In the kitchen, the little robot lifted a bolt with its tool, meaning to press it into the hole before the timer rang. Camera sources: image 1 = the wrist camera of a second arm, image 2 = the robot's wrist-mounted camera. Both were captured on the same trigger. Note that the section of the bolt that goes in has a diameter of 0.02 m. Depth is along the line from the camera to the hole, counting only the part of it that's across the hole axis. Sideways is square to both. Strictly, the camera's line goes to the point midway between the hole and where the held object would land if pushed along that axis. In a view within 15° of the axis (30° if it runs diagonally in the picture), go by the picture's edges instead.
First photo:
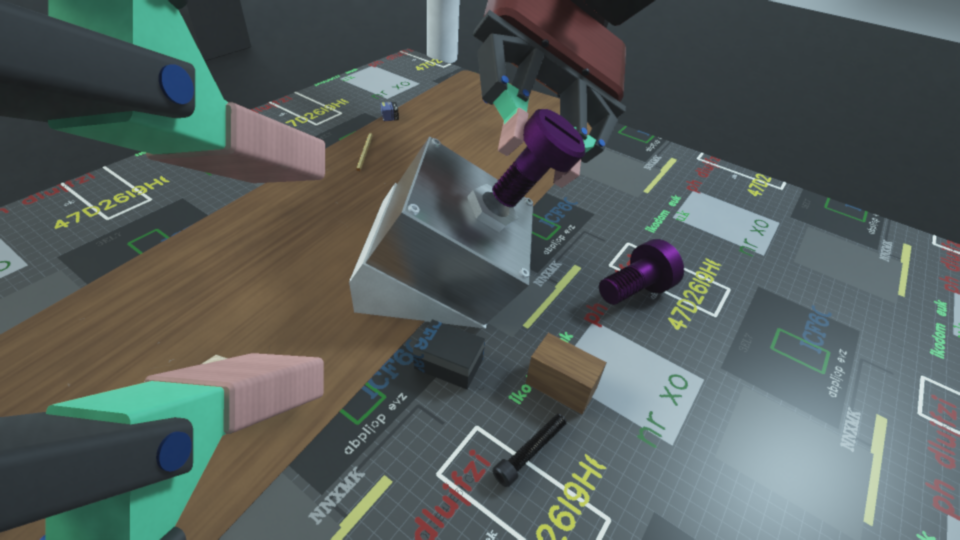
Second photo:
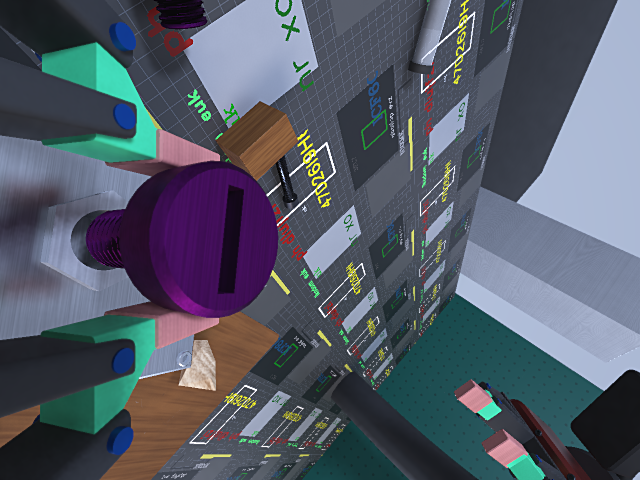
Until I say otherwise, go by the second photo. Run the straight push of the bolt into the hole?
Yes. It's lined up and straight, so guide it straight in.
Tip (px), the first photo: x=503, y=196
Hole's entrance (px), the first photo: x=496, y=204
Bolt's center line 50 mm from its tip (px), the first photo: x=553, y=140
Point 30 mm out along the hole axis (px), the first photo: x=524, y=172
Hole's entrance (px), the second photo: x=106, y=240
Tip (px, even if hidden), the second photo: x=117, y=238
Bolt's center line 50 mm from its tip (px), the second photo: x=211, y=239
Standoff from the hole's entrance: 8 mm
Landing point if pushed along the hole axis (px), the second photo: x=106, y=238
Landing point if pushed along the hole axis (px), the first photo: x=496, y=204
